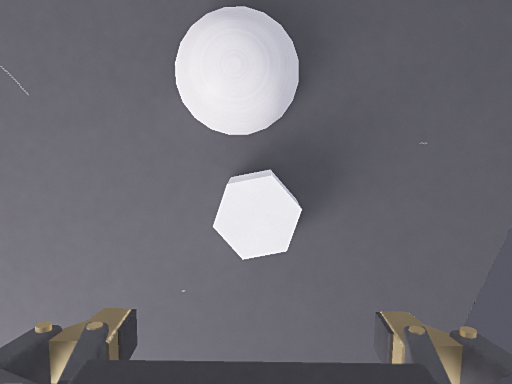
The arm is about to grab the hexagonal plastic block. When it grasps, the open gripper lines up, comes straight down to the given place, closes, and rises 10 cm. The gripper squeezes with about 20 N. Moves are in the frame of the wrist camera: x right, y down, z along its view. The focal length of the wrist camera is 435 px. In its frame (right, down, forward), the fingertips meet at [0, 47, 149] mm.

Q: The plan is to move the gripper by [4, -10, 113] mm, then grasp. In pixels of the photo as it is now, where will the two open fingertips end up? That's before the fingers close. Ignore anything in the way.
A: [195, 251] and [330, 253]

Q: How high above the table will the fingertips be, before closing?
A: 13 mm

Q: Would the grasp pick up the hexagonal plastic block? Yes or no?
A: No
